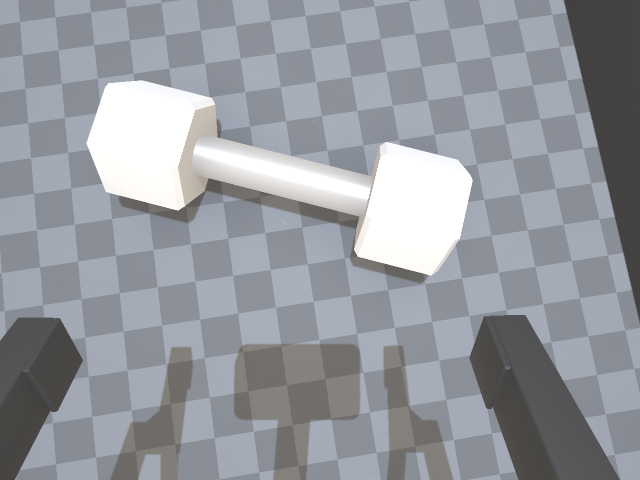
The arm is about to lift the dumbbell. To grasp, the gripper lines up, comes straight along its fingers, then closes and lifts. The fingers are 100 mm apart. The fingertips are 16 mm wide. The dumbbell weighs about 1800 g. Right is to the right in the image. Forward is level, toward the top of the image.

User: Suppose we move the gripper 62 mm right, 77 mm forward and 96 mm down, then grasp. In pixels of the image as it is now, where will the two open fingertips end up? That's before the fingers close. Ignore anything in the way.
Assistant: (320, 156) and (523, 156)

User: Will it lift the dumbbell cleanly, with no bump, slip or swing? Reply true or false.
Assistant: false

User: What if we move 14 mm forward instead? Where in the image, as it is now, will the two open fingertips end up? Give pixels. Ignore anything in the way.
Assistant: (76, 280) and (473, 279)

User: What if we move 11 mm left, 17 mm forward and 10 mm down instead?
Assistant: (57, 271) and (420, 269)

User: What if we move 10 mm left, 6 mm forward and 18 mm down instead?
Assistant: (73, 310) and (418, 308)

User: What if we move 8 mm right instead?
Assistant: (106, 339) and (508, 337)

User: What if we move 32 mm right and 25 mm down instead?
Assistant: (222, 330) and (548, 328)
